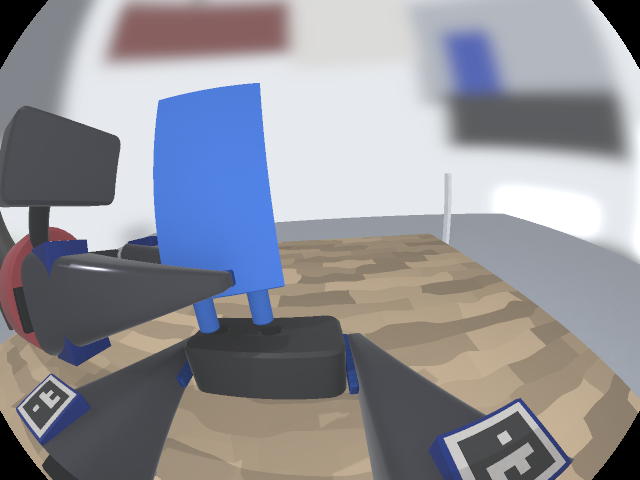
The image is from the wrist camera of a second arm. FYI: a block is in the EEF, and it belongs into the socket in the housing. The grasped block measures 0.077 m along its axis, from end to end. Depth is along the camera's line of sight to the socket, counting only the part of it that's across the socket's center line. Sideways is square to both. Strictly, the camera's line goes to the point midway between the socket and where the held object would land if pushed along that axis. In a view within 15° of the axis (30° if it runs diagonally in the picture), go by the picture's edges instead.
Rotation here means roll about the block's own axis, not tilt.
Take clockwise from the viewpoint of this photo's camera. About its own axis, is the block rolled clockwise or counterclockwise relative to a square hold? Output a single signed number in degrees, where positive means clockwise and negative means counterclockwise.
-14
